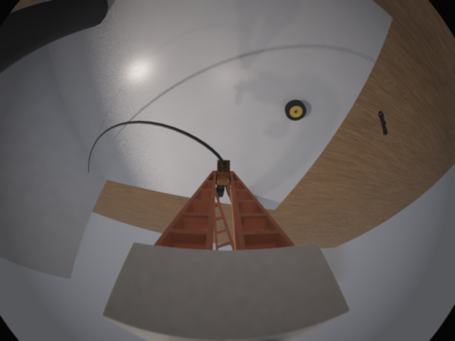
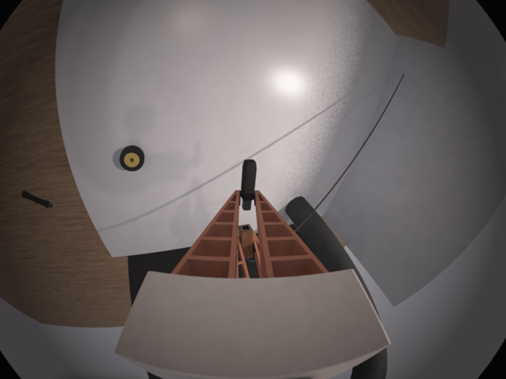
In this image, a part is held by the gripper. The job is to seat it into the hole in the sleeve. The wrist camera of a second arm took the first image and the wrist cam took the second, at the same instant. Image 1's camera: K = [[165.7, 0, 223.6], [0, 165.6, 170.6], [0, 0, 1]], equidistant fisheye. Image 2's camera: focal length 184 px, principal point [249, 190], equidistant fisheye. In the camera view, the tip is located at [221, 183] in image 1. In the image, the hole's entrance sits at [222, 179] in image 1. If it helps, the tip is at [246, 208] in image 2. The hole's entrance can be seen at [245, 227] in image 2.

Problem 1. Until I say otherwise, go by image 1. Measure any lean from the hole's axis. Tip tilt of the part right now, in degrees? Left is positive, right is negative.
-2.4°

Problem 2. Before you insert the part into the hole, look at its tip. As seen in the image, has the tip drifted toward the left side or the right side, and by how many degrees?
The right side, 2.4 degrees

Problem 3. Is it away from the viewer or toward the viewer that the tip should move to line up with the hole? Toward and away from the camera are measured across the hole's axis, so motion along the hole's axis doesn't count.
toward

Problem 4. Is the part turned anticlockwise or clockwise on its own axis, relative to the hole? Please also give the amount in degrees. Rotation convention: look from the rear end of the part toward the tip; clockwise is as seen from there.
Hard to tell from this view: probably between 23.0° clockwise and 13.0° anticlockwise. I'd look again from closer, or from another side.

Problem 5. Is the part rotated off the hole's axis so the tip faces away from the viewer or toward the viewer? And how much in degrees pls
away, 3.4°

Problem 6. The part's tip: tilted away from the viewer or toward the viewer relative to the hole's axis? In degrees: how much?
away, 3.4°
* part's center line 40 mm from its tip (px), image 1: [219, 192]
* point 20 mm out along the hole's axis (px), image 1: [222, 185]
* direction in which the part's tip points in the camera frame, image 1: [0.07, -0.43, -0.90]
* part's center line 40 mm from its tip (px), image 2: [249, 171]
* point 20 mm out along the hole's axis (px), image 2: [245, 211]
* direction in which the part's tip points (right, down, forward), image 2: [-0.08, 0.89, 0.45]
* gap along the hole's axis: 21.4 mm
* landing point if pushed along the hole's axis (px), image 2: [245, 225]
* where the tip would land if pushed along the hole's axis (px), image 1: [221, 177]
